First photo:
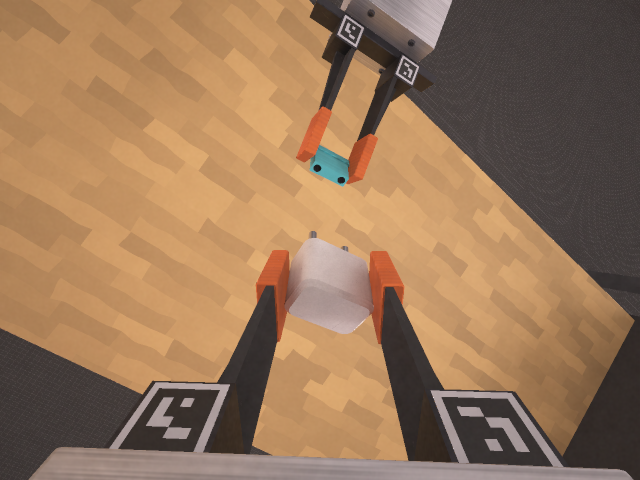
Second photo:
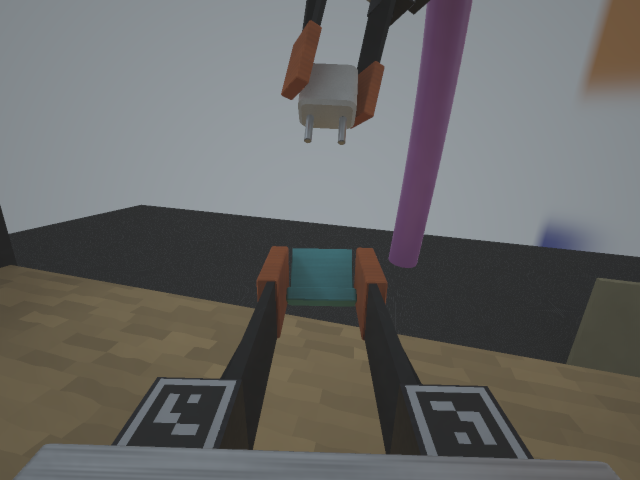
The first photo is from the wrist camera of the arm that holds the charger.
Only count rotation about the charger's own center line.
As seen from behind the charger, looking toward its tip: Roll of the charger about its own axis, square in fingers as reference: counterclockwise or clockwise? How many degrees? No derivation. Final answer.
clockwise, 30°
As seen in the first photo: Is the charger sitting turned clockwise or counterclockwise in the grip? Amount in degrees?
clockwise, 30°
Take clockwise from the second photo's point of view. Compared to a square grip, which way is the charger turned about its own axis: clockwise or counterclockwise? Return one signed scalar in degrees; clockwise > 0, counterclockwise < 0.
-30
